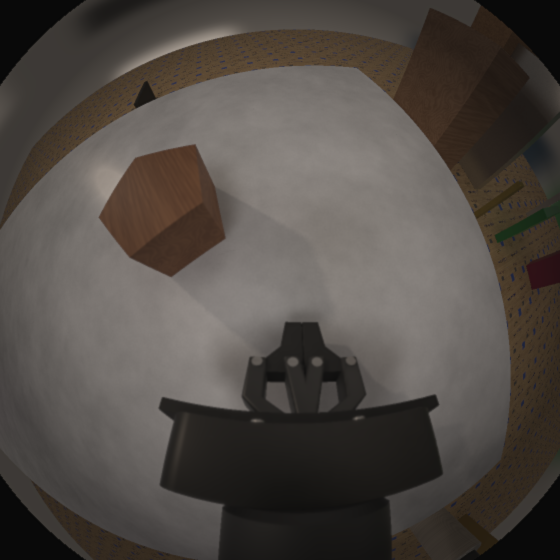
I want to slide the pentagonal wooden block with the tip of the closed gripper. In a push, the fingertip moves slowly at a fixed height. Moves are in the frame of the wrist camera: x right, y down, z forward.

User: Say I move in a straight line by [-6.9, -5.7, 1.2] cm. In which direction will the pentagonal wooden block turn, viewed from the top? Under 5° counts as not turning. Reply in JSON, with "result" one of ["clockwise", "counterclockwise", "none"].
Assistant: {"result": "none"}

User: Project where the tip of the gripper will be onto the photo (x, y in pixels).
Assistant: [187, 230]

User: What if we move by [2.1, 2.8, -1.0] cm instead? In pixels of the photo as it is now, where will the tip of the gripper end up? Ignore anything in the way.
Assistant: [340, 380]

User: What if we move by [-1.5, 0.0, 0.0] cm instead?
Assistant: [271, 328]

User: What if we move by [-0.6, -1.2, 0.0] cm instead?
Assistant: [289, 306]

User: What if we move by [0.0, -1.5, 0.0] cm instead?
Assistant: [301, 300]
